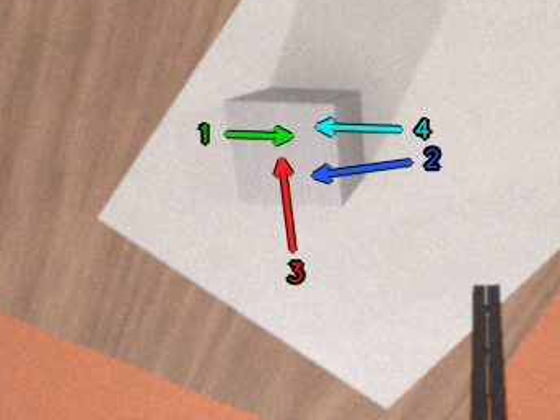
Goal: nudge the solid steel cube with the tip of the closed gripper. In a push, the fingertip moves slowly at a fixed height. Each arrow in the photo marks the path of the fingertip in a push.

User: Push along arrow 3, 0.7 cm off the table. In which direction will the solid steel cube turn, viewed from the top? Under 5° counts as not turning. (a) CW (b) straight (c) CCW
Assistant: a
